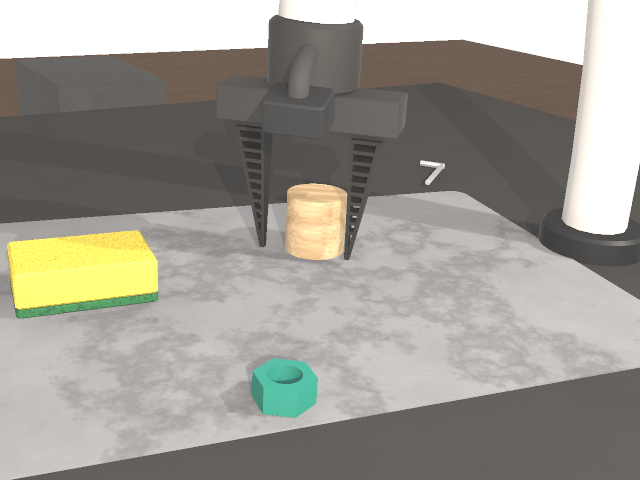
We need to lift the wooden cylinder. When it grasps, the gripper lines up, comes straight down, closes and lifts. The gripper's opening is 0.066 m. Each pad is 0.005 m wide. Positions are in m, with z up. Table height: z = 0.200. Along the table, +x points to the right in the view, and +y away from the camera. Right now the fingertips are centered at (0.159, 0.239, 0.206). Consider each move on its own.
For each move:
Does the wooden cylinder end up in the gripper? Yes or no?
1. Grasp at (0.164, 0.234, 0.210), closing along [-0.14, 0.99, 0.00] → No
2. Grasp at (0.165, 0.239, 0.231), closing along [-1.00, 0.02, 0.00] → No
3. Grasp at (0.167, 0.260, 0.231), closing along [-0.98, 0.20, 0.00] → Yes
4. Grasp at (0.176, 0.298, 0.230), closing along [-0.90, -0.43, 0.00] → No
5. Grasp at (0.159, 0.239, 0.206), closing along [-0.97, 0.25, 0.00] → No
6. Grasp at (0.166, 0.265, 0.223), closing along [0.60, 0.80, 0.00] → Yes
